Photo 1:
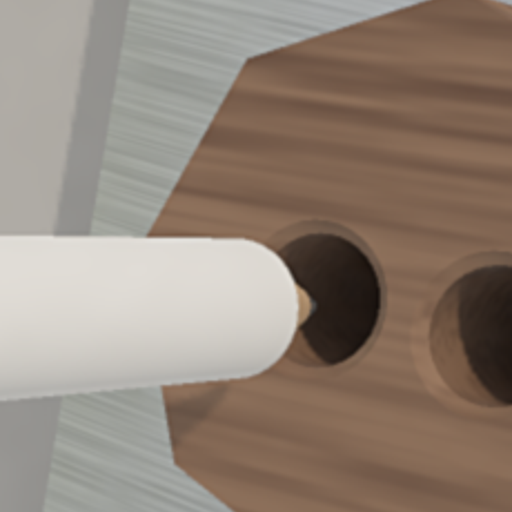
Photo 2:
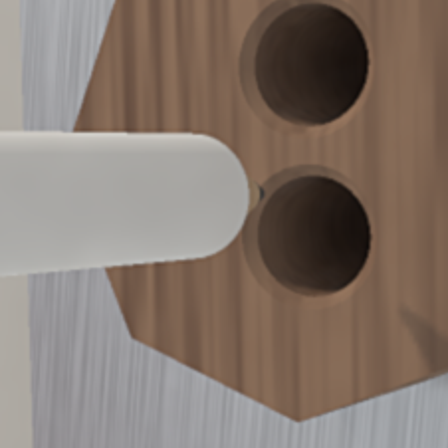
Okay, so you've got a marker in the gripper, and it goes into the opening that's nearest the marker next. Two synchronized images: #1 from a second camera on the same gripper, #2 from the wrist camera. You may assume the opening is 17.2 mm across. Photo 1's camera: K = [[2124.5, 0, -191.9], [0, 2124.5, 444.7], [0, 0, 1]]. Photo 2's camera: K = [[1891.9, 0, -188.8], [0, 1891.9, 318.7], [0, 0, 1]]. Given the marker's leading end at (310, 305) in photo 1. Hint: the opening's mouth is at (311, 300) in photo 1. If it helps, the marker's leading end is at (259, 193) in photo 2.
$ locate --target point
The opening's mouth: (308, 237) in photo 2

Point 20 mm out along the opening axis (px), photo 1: (233, 298)
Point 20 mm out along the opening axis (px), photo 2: (241, 247)
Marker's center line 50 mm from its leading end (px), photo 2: (66, 201)
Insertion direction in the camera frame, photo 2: [0.64, -0.10, 0.76]
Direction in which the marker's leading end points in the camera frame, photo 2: [0.62, -0.07, 0.78]
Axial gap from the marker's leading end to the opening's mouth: 13.7 mm
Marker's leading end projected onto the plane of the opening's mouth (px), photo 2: (304, 188)
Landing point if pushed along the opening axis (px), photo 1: (361, 307)
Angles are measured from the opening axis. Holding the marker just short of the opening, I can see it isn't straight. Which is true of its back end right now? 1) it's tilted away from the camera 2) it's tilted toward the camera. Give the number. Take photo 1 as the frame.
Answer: 2
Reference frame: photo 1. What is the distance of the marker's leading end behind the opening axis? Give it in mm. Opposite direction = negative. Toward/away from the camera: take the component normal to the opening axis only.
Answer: -6.8
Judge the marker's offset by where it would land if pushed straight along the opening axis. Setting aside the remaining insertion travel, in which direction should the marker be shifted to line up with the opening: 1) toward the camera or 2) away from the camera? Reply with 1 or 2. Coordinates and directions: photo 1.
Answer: 2
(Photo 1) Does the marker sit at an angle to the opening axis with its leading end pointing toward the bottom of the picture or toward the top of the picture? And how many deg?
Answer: Up, 1.7°
